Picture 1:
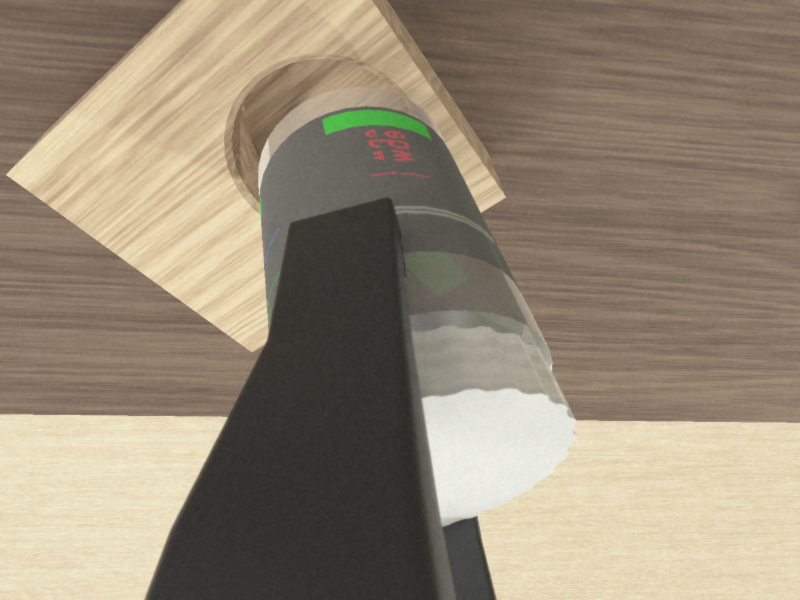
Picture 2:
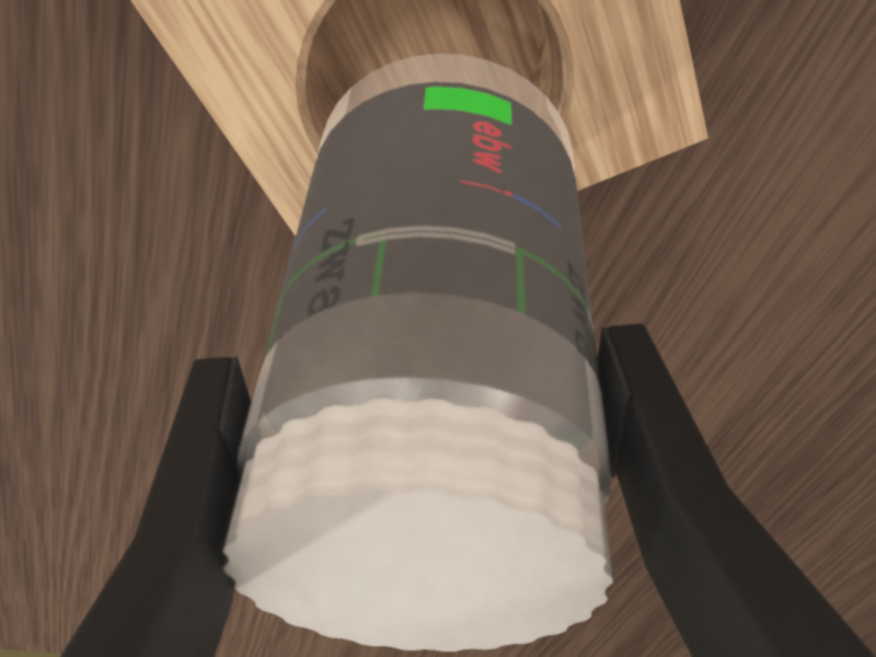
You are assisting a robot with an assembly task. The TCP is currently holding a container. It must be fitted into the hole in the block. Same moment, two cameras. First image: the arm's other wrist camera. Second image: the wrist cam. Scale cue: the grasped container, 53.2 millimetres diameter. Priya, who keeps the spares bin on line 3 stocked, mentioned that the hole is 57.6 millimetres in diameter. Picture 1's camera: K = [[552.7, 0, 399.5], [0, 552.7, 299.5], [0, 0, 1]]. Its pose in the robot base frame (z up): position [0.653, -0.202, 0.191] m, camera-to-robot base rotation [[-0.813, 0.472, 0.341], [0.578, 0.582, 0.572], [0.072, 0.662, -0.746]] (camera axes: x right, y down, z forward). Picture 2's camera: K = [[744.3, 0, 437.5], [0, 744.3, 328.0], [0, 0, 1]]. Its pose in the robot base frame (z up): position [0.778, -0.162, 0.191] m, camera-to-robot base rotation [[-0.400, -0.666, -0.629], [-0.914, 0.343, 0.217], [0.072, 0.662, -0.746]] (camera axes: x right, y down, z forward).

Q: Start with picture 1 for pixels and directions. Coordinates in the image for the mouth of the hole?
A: x=327, y=157
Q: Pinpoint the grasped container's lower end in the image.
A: x=354, y=174
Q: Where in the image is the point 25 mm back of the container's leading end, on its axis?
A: x=369, y=229
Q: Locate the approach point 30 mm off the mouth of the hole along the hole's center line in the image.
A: x=324, y=210
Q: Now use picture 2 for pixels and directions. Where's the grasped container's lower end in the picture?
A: x=446, y=165
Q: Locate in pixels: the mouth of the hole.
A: x=436, y=95
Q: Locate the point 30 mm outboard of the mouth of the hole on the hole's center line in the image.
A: x=447, y=162
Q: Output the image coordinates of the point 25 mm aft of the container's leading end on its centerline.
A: x=440, y=244
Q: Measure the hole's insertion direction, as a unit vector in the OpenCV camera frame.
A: [-0.07, -0.66, 0.75]
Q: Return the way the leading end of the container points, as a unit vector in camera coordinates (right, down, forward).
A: [0.05, -0.75, 0.66]
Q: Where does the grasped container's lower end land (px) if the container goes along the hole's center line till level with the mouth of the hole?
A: x=440, y=131
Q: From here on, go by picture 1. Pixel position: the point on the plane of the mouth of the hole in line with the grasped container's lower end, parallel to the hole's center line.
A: x=353, y=148
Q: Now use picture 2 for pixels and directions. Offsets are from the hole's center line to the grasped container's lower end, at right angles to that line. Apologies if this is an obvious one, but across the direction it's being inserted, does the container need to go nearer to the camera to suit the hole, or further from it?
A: nearer
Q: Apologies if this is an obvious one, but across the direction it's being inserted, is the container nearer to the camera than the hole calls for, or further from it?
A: further
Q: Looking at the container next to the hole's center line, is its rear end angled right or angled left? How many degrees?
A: 7.9 deg left
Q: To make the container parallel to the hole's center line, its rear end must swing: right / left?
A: Right
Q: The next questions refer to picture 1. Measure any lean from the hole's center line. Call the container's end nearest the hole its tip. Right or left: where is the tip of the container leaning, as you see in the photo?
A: left
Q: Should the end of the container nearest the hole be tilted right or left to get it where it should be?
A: right
